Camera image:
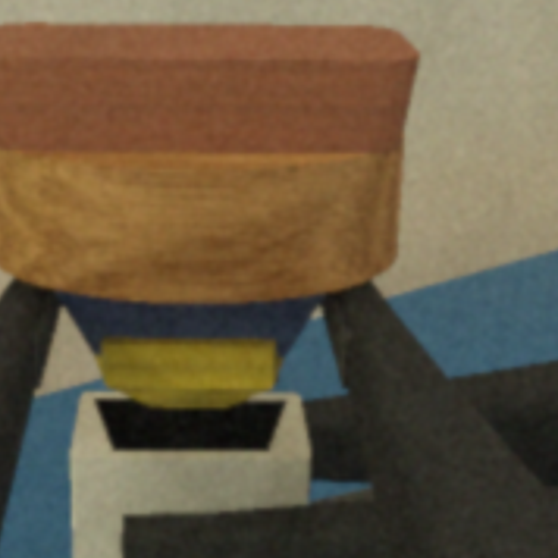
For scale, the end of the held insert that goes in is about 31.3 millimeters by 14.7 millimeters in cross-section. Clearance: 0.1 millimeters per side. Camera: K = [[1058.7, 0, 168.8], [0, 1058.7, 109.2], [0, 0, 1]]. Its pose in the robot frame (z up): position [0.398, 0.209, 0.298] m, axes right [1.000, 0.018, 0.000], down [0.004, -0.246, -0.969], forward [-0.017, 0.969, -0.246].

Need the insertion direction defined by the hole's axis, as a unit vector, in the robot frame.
[0.00, 0.01, -1.00]

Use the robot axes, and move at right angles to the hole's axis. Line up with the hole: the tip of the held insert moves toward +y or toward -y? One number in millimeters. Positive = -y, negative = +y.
-7

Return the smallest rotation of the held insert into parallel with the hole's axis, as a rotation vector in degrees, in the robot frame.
[0, 0, 0]

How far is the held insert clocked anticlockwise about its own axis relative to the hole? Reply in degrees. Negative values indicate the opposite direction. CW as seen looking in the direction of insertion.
0

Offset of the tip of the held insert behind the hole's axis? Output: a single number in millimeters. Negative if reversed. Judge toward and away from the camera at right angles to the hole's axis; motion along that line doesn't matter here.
-7

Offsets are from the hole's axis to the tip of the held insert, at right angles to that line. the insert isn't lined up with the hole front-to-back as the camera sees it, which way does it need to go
back, away from the camera
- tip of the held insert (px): (188, 395)
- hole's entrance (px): (190, 423)
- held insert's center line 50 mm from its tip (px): (191, 62)
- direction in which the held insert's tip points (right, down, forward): [0.00, 0.97, 0.26]
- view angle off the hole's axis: 58 deg
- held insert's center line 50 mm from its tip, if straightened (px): (188, 62)
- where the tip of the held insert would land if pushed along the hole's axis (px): (188, 450)
